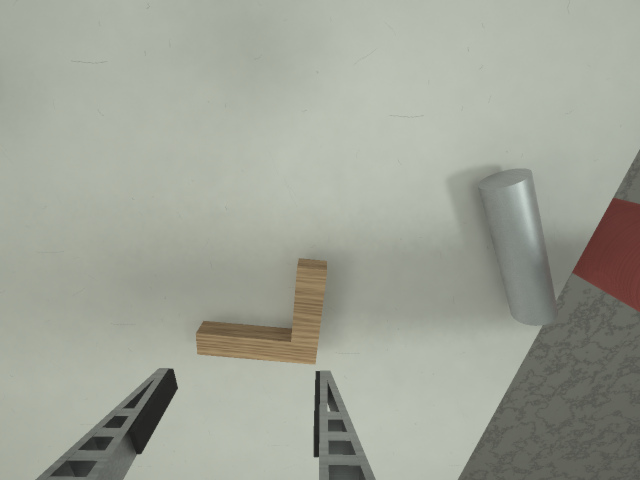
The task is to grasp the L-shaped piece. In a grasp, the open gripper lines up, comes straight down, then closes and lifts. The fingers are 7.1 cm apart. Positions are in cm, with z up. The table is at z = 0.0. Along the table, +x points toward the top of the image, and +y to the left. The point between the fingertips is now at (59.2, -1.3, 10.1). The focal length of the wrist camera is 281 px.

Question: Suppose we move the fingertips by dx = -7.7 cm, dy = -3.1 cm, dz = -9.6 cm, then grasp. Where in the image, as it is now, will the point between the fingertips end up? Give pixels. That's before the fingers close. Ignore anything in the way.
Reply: (313, 355)

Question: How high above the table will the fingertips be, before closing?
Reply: 0.5 cm

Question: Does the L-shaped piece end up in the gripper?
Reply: No.

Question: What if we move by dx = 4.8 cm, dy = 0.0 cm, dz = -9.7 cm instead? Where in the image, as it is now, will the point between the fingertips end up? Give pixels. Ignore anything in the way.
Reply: (272, 227)

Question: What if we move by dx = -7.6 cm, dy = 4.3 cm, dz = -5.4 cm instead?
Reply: (218, 393)

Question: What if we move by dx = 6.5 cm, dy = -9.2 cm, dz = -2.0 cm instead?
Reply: (432, 247)

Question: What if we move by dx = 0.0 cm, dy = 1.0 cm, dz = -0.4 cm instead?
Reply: (228, 373)

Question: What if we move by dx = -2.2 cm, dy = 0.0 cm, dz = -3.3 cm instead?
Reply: (262, 362)

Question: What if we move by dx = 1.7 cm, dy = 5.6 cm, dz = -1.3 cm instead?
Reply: (144, 333)

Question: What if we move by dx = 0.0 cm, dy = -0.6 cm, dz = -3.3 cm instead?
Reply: (269, 335)

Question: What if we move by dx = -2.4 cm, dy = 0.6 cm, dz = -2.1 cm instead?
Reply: (249, 379)
